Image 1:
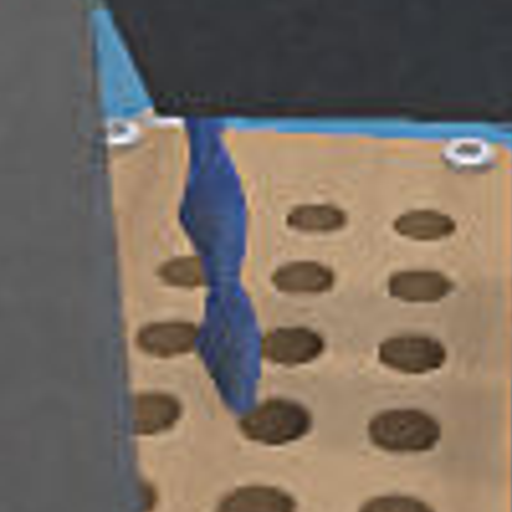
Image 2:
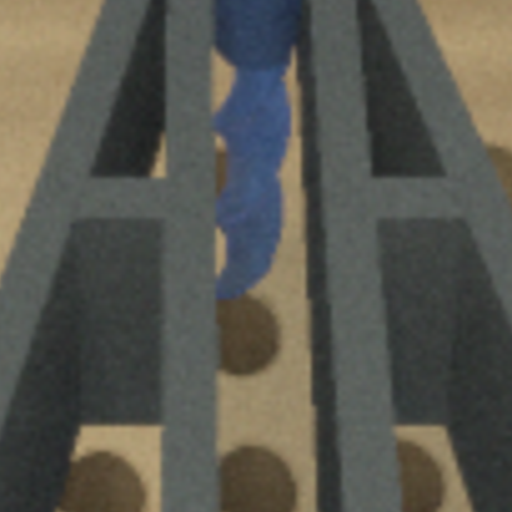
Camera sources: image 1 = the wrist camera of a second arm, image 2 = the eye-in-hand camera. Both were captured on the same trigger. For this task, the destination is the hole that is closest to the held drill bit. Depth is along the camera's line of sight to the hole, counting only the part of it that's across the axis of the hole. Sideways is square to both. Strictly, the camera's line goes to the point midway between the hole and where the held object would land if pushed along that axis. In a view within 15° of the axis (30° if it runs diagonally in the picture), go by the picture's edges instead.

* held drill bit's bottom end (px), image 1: (234, 393)
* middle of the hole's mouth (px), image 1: (274, 418)
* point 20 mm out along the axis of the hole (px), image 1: (274, 228)
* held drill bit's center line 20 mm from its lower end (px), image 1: (213, 224)
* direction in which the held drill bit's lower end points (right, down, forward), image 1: [0.06, 0.89, 0.45]
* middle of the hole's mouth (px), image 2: (239, 331)
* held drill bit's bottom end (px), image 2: (242, 275)
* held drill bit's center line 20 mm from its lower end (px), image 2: (247, 166)
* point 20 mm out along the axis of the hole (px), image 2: (290, 240)
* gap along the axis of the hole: 2.3 mm
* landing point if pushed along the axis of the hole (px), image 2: (236, 285)
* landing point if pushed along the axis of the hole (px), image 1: (234, 414)

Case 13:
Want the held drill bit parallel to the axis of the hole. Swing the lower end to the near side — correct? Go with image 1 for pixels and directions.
yes

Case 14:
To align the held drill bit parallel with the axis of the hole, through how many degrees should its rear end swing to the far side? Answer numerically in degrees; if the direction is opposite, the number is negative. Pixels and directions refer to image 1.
9

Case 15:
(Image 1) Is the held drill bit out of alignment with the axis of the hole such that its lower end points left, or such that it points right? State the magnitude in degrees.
5 degrees right

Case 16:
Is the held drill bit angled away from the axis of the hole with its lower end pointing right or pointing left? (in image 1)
right

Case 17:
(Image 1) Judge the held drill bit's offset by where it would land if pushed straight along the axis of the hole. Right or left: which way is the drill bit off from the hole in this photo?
It's off to the left.

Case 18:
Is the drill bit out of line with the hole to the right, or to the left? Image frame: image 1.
left

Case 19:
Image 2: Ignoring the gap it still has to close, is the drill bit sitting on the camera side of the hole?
No
